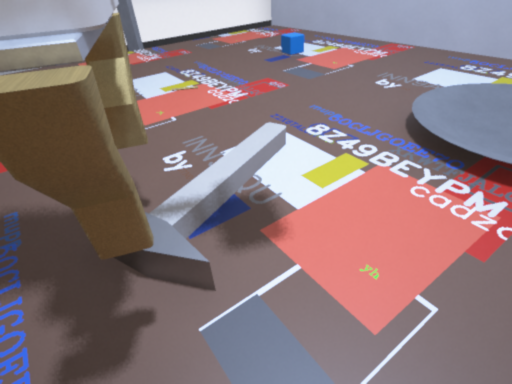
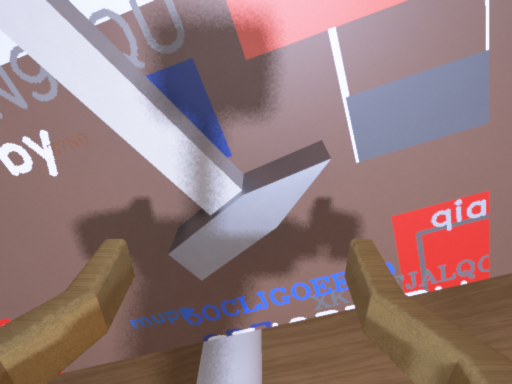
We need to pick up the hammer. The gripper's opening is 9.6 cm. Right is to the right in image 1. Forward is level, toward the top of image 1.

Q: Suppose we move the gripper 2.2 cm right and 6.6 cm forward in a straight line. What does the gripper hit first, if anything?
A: Nothing
